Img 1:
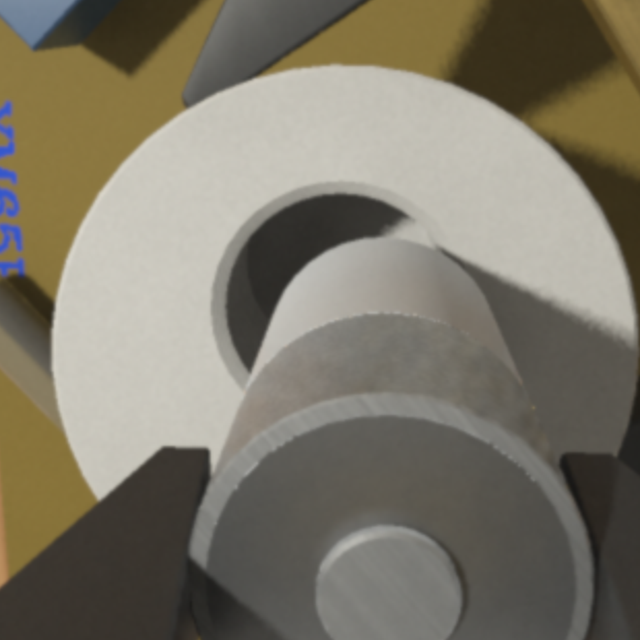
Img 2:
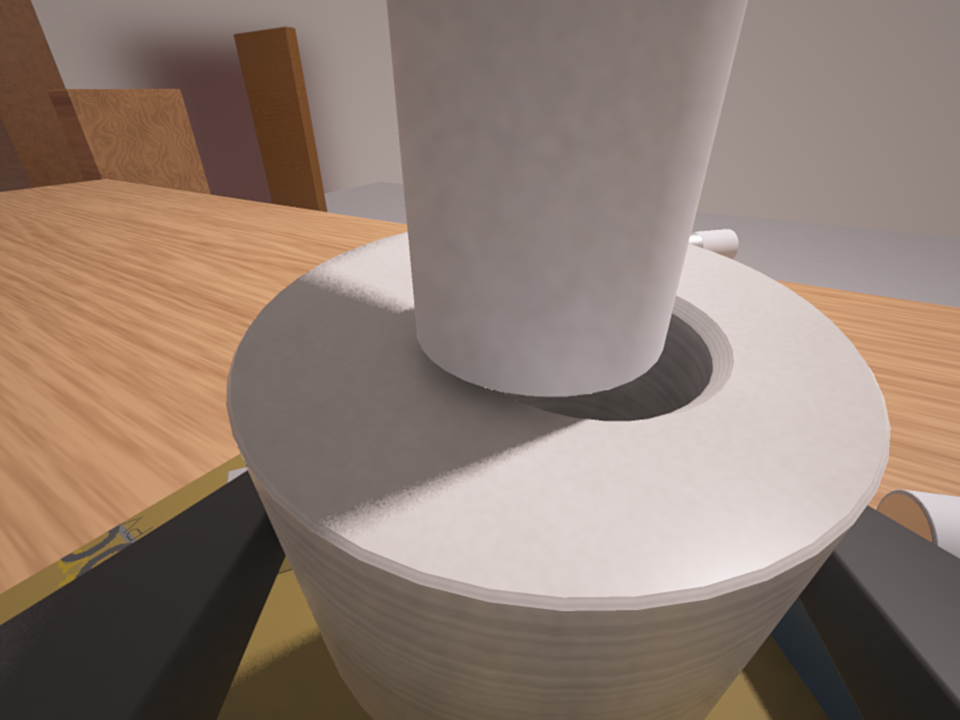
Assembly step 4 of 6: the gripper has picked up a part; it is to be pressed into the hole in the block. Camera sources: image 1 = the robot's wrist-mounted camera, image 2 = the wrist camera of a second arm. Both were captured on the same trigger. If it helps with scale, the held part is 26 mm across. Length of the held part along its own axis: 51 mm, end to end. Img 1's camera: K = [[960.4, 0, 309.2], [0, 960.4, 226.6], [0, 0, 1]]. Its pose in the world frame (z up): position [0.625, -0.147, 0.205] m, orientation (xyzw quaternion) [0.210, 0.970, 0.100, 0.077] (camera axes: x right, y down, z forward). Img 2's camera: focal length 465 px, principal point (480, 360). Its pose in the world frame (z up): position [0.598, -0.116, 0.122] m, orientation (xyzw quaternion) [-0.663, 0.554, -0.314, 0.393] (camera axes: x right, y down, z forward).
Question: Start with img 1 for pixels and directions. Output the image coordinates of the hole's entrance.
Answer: (340, 310)

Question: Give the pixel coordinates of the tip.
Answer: (382, 348)

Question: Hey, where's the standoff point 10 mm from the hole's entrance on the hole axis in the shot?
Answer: (341, 333)

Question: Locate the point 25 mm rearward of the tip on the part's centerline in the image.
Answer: (384, 434)

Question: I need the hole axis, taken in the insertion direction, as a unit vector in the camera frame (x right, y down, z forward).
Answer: [0.02, -0.16, 0.99]

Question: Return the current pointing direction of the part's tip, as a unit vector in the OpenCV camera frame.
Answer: [0.07, -0.18, 0.98]

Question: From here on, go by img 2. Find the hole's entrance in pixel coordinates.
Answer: (588, 329)

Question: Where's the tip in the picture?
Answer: (536, 326)

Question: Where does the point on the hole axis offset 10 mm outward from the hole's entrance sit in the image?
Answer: (601, 245)

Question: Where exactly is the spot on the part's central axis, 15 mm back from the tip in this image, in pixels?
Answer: (546, 182)

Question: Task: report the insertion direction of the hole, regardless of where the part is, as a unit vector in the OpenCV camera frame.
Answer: [0.01, 0.81, 0.58]

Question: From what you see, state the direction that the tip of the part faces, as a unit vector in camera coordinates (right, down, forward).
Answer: [0.01, 0.84, 0.54]

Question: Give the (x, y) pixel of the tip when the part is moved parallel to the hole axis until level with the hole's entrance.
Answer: (536, 337)

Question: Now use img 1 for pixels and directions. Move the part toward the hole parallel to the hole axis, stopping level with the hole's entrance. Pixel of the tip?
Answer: (381, 344)

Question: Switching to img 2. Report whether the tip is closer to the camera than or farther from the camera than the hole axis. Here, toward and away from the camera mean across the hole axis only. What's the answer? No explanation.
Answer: Closer

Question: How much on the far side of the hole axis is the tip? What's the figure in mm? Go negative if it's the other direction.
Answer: -2.8

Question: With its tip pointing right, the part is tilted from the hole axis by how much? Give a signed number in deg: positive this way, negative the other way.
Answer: 0

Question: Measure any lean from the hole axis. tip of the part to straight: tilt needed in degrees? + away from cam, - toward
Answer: +3°

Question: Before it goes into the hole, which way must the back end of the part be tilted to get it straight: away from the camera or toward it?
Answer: The back end must be tilted 3° toward the camera.

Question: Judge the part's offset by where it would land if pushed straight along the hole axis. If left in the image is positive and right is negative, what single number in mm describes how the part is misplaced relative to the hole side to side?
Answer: +5.6 mm

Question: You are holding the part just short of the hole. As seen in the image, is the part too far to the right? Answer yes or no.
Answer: No
